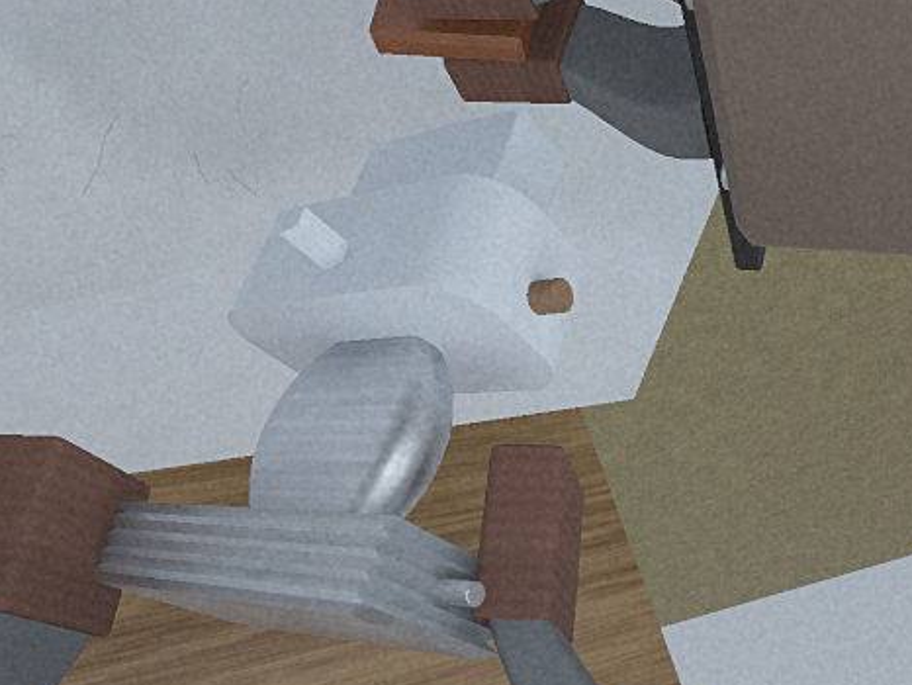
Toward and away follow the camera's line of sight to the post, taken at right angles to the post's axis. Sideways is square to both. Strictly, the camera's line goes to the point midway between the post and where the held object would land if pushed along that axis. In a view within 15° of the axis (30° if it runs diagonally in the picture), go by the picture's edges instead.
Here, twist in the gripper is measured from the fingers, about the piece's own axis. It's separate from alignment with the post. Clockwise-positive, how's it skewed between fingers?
-25°

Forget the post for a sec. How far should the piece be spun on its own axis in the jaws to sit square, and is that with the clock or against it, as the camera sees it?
25 degrees with the clock

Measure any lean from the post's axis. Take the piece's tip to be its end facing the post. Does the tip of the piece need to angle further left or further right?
Further left

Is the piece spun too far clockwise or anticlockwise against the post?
anticlockwise

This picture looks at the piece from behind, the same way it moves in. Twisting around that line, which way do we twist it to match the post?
Clockwise.

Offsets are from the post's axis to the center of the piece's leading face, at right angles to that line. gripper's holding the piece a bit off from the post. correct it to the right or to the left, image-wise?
to the left

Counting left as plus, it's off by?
-6.6 mm

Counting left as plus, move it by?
6.6 mm
